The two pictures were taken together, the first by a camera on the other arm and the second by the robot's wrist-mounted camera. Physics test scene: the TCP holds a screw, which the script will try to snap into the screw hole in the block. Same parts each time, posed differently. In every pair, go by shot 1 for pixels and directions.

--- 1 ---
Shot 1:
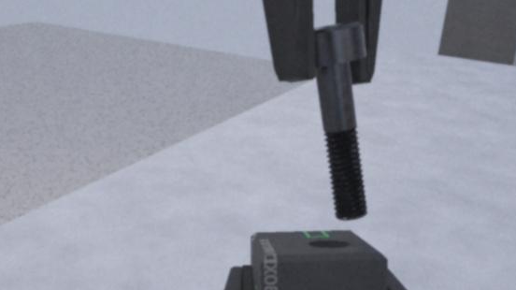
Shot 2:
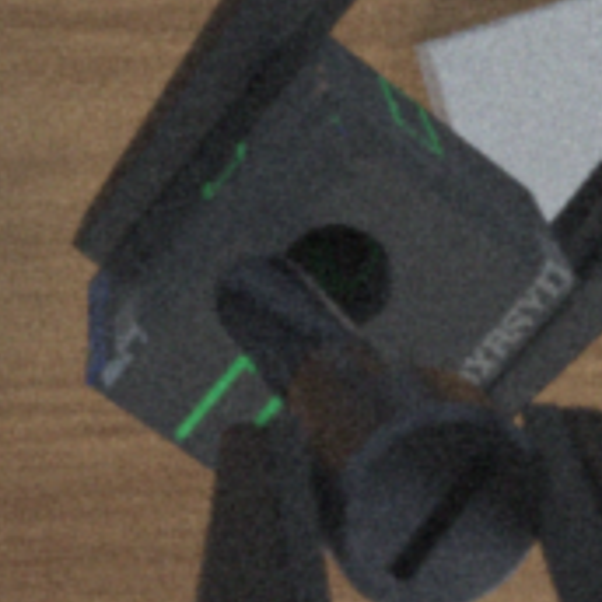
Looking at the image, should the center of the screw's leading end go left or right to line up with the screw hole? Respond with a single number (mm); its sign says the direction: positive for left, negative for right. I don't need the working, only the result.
4

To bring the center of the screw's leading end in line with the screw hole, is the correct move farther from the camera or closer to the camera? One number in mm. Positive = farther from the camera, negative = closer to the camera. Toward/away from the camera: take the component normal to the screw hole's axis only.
-3
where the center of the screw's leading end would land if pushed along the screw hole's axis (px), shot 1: [351, 240]
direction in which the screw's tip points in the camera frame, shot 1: [0.17, 0.93, 0.32]

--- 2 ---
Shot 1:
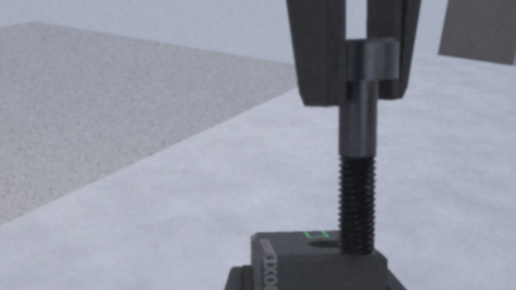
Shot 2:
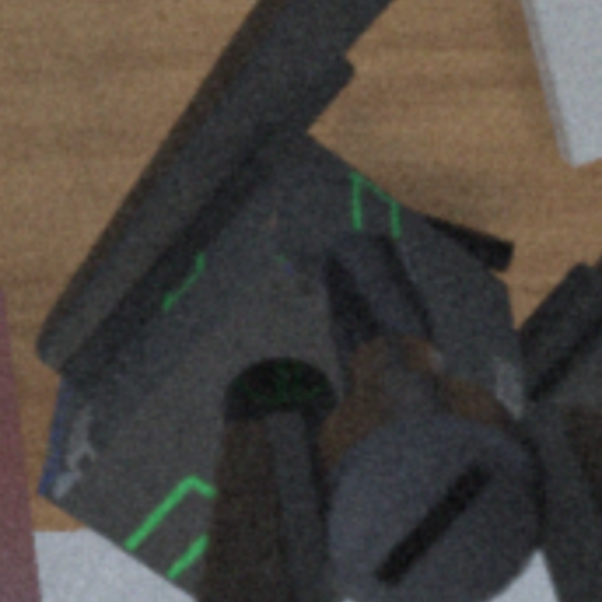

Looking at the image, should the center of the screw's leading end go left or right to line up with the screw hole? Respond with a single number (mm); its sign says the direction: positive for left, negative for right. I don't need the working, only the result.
4

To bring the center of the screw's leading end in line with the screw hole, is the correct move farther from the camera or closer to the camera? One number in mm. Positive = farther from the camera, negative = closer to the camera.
10
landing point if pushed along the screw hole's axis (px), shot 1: [356, 256]
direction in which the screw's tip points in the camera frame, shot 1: [0.03, 0.96, 0.27]

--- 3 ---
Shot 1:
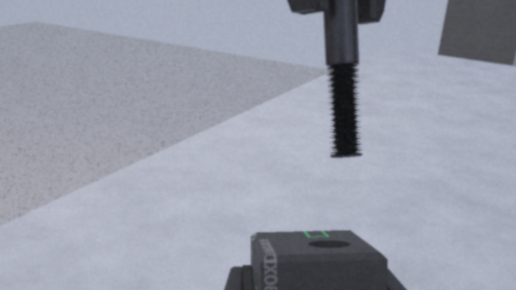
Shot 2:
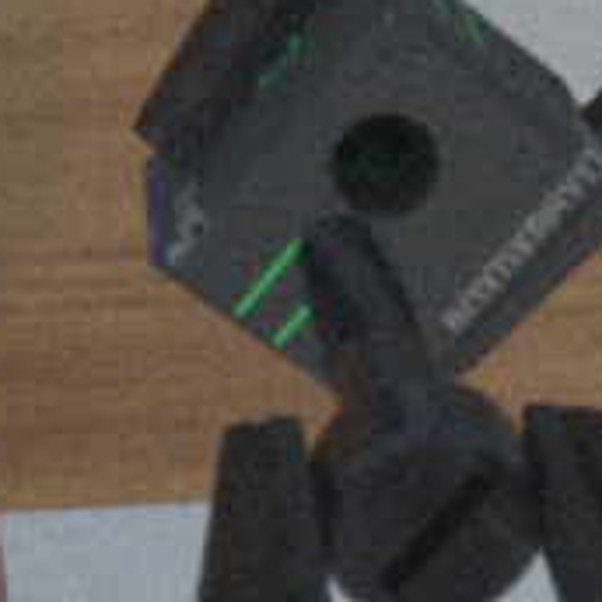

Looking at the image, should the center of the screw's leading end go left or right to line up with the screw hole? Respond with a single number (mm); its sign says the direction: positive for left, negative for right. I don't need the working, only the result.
3

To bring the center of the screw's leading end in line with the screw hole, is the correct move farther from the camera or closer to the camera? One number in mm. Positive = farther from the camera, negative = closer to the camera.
-3
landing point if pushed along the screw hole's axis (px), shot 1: [345, 240]
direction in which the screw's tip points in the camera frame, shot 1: [0.07, 0.98, 0.18]

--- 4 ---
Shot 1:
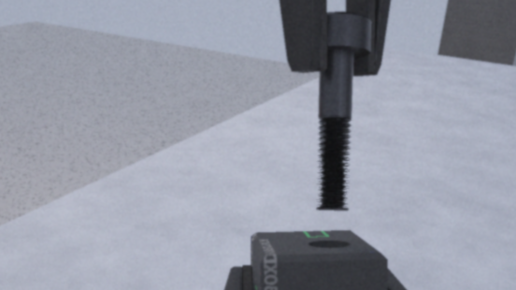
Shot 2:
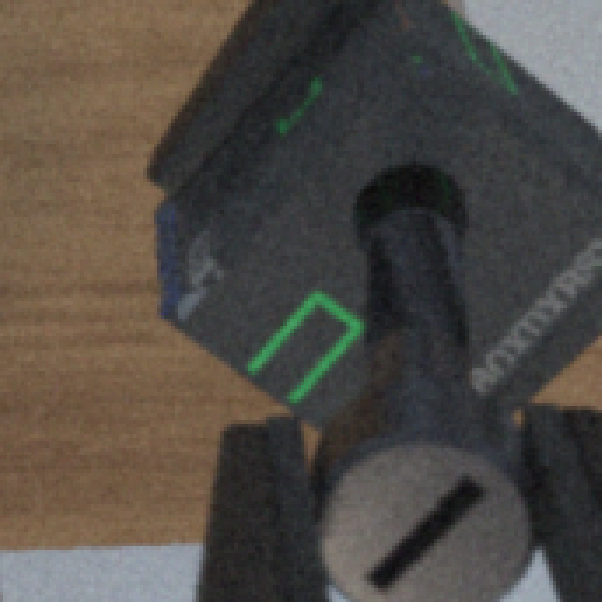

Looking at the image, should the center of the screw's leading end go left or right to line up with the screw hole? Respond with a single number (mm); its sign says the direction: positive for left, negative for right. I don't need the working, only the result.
0

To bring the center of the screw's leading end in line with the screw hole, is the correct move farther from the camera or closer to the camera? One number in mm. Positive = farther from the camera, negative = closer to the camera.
0
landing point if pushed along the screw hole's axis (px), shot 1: [332, 243]
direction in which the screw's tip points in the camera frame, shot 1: [-0.02, 1.00, 0.07]
